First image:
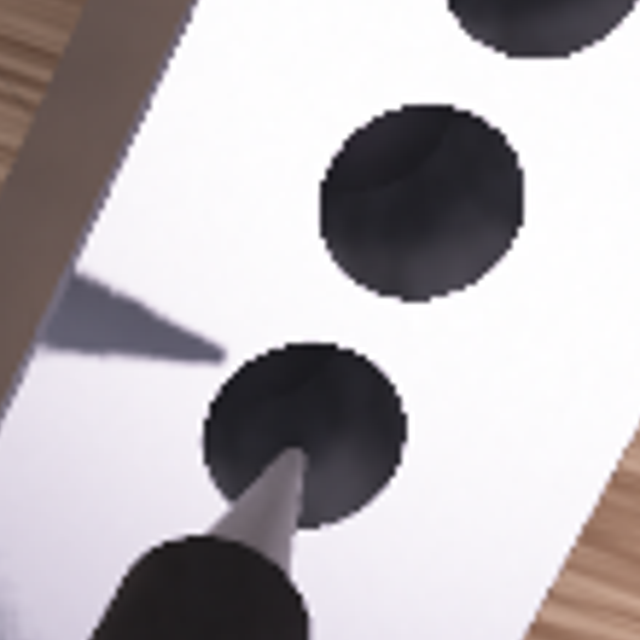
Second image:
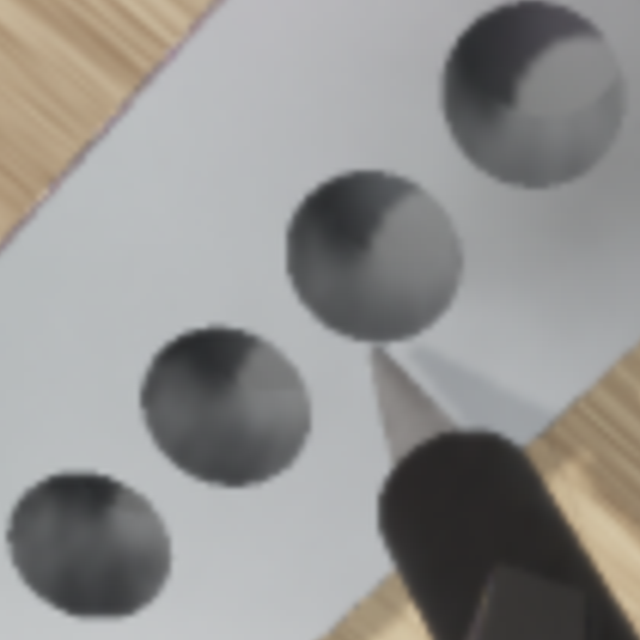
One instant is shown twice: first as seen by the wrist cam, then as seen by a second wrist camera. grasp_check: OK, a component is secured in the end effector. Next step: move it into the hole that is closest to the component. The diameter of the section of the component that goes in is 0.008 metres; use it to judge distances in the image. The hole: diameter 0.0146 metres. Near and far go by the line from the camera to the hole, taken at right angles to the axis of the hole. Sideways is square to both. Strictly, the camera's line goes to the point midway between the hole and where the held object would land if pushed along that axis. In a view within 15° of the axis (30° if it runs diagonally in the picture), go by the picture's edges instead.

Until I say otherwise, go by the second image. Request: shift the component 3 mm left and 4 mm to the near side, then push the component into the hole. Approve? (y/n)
No. Tilt the component's rear end 21 deg left, pivoting on its tip. Then make that move, and slide it straight in.
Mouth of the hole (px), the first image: (304, 436)
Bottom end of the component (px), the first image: (293, 458)
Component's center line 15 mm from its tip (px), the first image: (244, 560)
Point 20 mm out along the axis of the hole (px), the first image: (358, 566)
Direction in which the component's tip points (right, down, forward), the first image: [0.30, -0.34, 0.89]
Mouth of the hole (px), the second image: (373, 258)
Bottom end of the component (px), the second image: (377, 355)
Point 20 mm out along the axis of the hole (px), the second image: (343, 343)
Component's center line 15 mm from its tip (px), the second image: (427, 446)
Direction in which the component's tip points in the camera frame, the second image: [-0.34, -0.59, 0.73]
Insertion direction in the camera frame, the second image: [0.01, -0.52, 0.85]
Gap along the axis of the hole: 11 mm
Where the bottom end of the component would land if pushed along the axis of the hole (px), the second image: (391, 309)
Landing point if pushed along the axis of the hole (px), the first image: (267, 392)
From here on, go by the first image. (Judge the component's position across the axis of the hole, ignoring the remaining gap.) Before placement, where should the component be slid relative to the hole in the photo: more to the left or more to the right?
It should be slid more to the right.
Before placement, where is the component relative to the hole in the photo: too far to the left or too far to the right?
It's too far to the left.
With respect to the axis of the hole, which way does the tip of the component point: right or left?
Right
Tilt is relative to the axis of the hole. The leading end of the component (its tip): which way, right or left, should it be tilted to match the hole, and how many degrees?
Left, 20°
